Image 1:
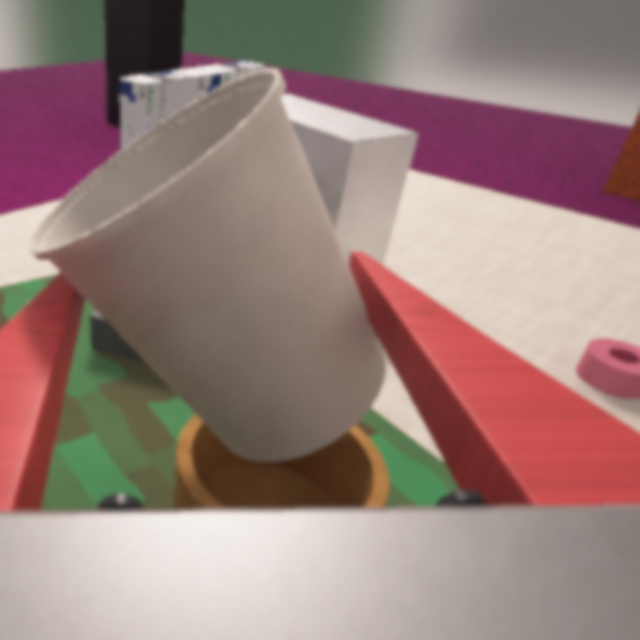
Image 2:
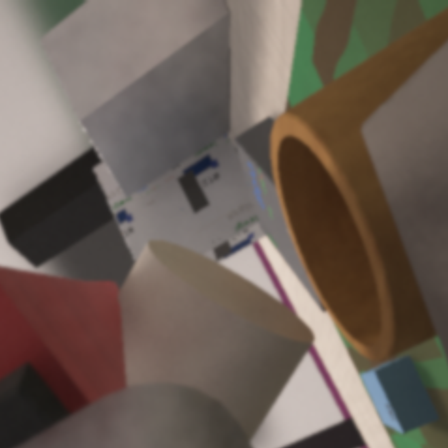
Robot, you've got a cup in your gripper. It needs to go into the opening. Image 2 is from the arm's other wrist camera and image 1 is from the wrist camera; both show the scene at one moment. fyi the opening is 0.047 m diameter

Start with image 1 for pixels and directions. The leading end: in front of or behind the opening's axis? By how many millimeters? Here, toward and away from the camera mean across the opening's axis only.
2.8 mm behind
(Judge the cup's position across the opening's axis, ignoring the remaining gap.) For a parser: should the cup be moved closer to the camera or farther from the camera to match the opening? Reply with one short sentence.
It should be moved closer to the camera.
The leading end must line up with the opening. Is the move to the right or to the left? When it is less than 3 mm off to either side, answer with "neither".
neither
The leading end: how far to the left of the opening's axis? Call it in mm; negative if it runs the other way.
-0.5
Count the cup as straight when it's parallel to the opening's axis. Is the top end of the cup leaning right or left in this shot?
Left.
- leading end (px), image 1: x=296, y=390
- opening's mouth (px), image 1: x=280, y=457
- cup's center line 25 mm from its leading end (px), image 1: x=247, y=314
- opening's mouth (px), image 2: x=325, y=248
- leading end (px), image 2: x=232, y=288
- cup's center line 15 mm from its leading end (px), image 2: x=199, y=343
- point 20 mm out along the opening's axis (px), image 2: x=238, y=295
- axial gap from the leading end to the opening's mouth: 20.3 mm
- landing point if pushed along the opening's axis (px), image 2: x=319, y=240
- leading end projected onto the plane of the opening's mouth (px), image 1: x=284, y=450
